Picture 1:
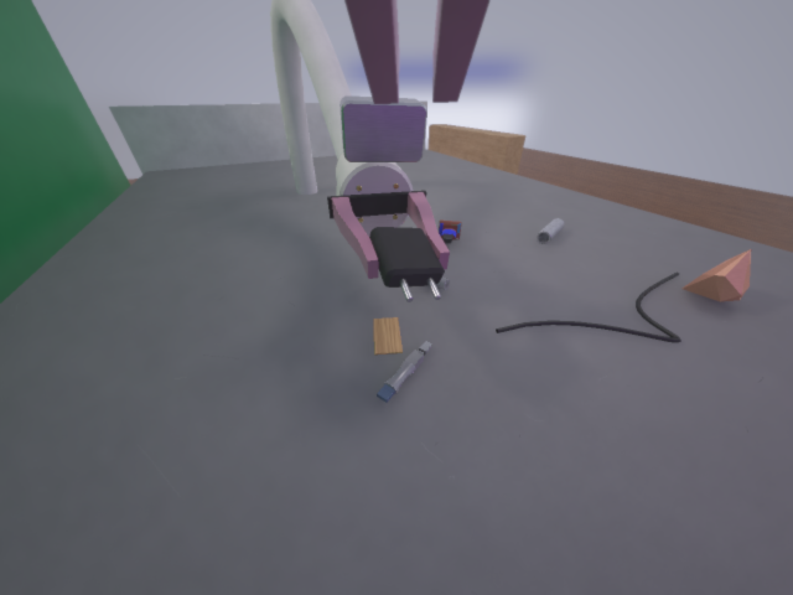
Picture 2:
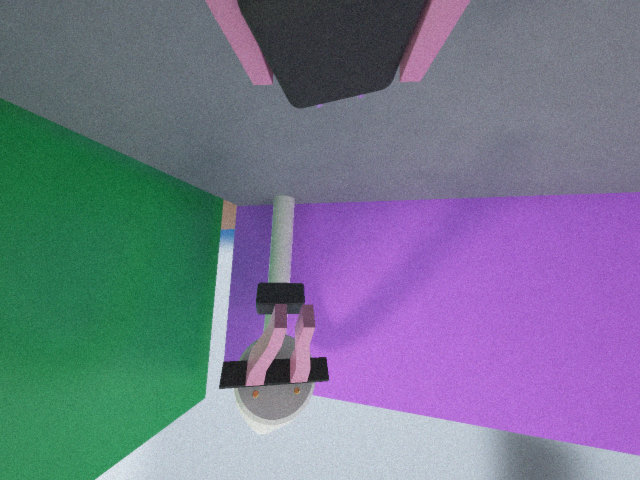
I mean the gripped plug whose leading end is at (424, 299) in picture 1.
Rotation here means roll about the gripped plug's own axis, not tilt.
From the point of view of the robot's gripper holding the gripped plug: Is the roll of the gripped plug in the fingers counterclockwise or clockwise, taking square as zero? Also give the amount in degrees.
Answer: 10° counterclockwise
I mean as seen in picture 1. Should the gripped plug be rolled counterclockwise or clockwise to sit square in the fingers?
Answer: counterclockwise
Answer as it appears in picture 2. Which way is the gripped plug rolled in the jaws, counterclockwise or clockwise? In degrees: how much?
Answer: 10° counterclockwise
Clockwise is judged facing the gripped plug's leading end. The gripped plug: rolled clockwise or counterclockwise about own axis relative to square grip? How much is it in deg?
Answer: 10° clockwise
